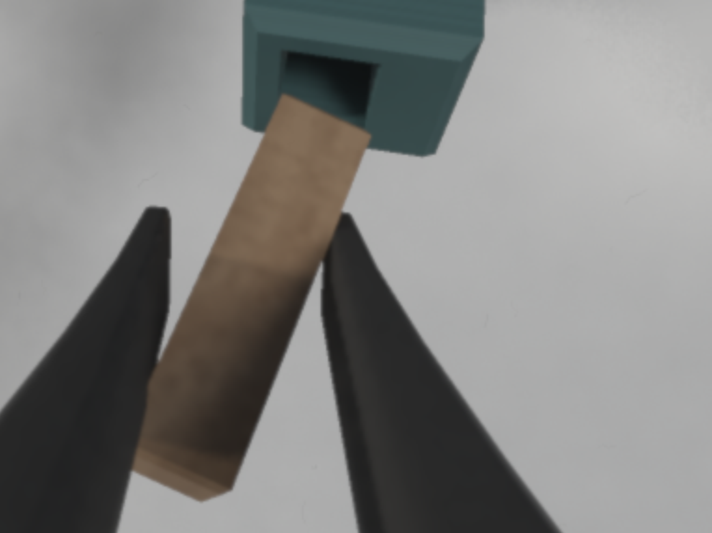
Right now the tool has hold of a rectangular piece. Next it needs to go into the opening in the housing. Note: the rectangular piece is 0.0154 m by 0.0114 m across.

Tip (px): (312, 138)
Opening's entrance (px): (325, 94)
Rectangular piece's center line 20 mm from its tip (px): (252, 278)
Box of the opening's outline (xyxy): [275, 49, 382, 133]
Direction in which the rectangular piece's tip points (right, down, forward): [0.37, -0.81, 0.45]
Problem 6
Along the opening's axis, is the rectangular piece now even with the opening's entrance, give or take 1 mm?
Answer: No
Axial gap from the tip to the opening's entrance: 7.9 mm
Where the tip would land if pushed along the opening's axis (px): (320, 86)
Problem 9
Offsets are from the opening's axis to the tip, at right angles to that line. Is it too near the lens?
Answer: Yes
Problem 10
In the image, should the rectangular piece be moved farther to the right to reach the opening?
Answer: Yes
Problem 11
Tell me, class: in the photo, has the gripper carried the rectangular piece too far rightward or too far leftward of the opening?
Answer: It has carried it too far leftward.
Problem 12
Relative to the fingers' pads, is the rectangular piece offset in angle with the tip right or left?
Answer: Right
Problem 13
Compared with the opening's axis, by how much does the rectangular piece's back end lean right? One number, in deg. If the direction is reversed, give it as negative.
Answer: -13
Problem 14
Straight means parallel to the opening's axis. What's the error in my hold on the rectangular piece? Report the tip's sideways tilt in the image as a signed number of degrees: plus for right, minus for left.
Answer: 13°
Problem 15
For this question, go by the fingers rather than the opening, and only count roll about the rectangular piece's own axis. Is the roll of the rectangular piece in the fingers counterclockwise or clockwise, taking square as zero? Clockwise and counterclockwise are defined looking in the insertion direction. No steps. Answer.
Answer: Clockwise
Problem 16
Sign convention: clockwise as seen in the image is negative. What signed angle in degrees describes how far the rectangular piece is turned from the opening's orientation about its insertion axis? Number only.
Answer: -11
